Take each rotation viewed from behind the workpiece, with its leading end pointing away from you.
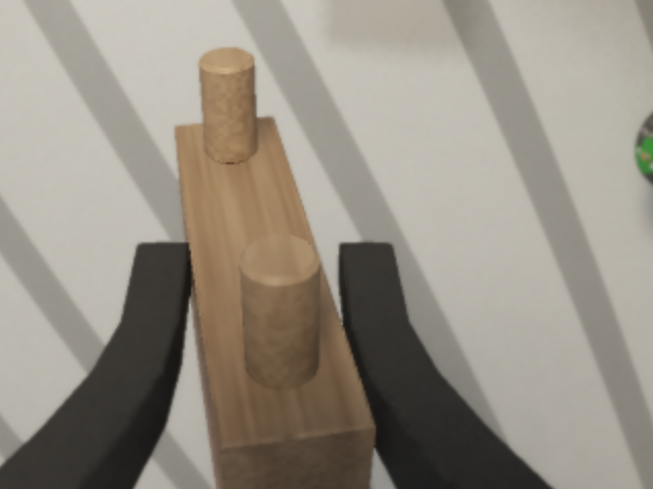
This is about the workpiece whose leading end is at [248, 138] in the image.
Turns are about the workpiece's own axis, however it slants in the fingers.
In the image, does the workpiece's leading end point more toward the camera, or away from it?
toward
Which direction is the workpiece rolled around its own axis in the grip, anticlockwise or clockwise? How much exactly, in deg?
clockwise, 9 degrees
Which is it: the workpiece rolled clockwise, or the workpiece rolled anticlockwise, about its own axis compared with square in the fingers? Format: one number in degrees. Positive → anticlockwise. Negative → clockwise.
-9
